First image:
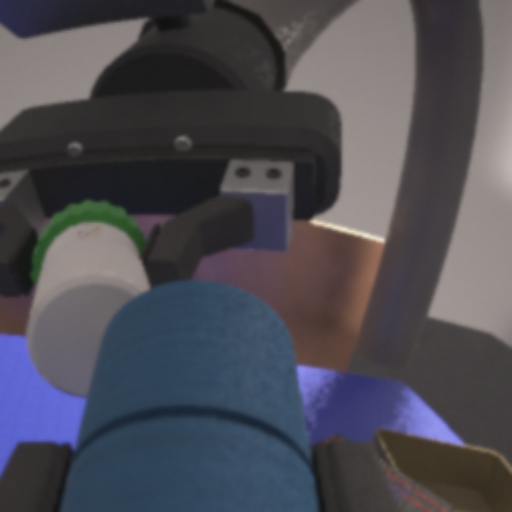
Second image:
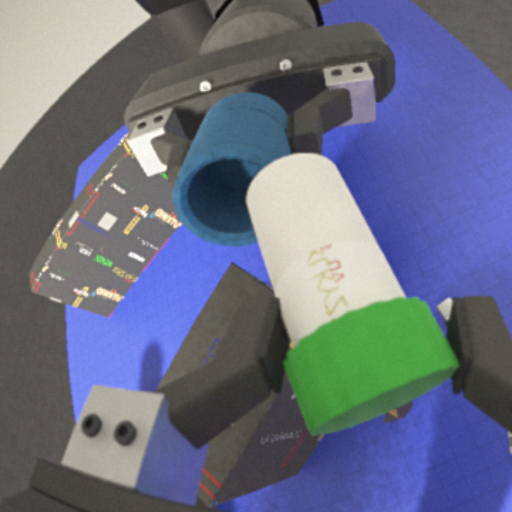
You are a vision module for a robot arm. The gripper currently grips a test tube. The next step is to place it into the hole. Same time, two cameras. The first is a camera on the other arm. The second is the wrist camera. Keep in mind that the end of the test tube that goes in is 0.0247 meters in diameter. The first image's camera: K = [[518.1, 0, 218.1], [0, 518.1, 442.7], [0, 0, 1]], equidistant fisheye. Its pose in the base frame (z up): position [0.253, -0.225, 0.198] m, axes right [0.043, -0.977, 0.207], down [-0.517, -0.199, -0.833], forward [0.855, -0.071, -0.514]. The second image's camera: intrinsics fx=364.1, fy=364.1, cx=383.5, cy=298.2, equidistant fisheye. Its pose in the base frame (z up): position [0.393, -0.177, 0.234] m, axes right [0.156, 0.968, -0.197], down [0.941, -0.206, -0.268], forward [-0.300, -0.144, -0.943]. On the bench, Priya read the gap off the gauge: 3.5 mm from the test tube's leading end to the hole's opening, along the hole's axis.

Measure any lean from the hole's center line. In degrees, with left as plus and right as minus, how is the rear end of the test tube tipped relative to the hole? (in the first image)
+10°
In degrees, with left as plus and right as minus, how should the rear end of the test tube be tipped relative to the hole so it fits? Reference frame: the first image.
-10°
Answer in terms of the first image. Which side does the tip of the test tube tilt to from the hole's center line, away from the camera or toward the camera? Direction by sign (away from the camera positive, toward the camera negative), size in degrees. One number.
-15
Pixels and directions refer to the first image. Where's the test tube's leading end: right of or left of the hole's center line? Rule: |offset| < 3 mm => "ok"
left
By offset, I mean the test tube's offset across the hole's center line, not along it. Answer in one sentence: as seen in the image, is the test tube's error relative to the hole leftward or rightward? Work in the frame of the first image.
Its error is leftward.
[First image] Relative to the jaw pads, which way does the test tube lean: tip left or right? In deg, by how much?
right, 24°
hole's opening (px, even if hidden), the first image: [196, 363]
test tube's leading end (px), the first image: [94, 342]
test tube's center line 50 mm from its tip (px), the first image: [91, 262]
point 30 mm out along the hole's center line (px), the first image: [201, 273]
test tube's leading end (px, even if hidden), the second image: [293, 189]
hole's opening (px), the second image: [231, 202]
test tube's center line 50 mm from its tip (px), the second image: [370, 368]
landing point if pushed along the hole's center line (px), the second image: [293, 181]
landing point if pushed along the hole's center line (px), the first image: [91, 355]
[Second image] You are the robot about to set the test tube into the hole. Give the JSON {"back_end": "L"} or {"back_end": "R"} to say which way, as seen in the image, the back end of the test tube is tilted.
{"back_end": "R"}
